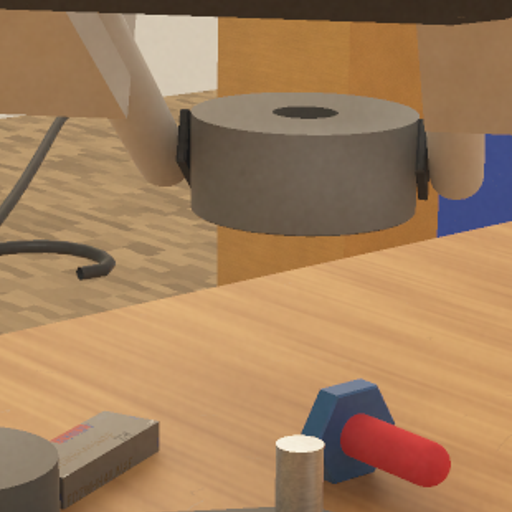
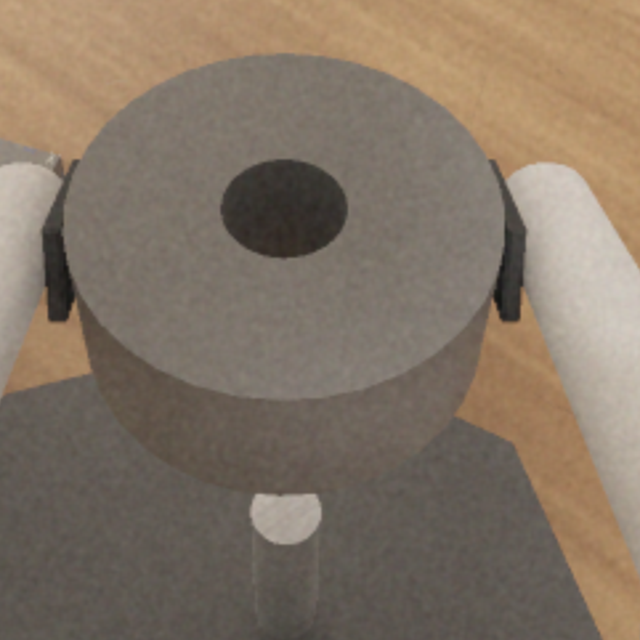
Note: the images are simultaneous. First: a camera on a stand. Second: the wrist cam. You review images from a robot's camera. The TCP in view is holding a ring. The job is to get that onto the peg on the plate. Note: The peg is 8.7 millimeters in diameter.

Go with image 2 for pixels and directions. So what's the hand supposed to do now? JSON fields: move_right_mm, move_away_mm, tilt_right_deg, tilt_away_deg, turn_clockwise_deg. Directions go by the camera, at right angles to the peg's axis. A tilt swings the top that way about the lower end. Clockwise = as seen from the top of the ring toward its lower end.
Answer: {"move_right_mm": 0.2, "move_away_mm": 0.0, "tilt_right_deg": 0, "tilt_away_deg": 0, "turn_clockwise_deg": 0}
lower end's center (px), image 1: (303, 209)
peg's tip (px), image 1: (300, 443)
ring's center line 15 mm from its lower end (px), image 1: (305, 122)
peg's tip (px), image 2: (286, 511)
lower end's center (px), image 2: (284, 314)
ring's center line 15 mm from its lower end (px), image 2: (284, 219)
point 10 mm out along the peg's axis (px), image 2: (286, 473)
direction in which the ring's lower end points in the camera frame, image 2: [0.00, 0.64, 0.76]
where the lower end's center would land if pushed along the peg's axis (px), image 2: (284, 510)
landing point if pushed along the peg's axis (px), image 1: (298, 443)
